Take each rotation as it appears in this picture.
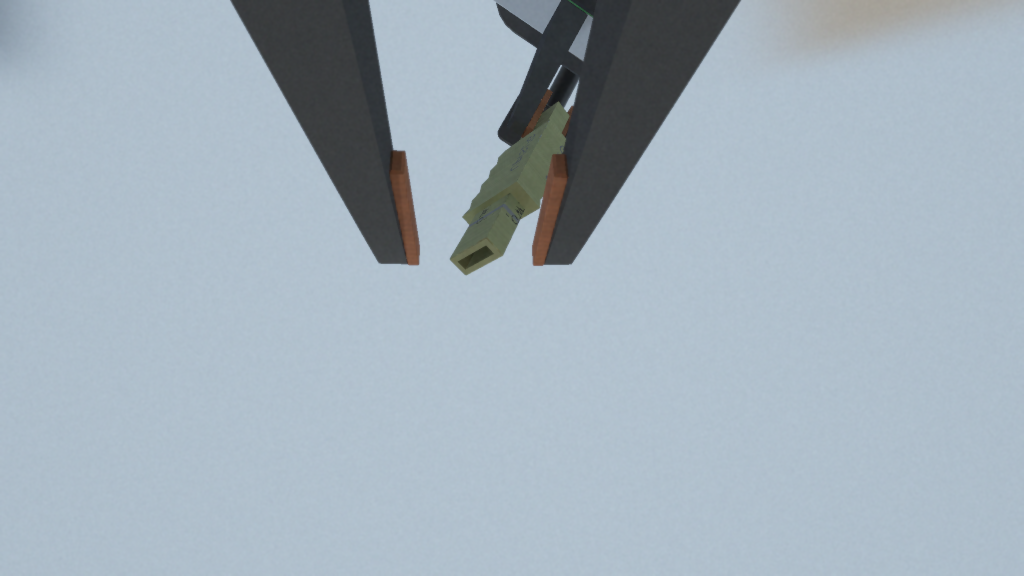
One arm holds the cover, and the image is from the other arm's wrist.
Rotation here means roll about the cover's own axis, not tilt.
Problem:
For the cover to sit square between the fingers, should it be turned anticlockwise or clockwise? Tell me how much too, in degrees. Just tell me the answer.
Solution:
20° anticlockwise
